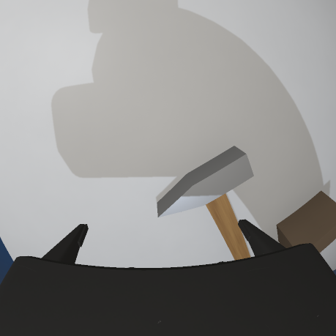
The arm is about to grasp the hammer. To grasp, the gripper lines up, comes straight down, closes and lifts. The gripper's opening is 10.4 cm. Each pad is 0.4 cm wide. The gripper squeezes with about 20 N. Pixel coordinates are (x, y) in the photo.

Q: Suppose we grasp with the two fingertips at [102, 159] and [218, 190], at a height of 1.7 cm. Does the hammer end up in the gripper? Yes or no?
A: No
